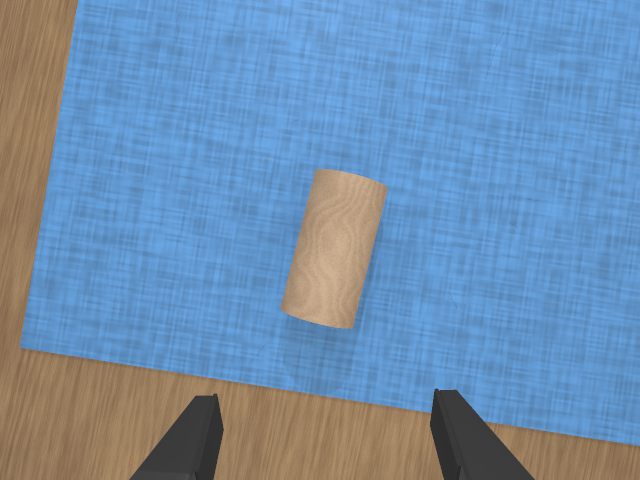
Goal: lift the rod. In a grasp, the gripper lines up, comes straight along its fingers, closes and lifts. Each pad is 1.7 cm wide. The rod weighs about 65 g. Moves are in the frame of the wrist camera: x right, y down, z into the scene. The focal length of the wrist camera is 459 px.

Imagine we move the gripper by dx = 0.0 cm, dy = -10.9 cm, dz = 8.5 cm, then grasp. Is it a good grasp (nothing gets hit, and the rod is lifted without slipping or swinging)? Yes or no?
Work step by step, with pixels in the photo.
Open fingertips: [255, 136] and [390, 133]
Their height above the table: 4.3 cm
Way in: clear.
Between the pads: nothing. They close 0.9 cm to the side of it.
Answer: No
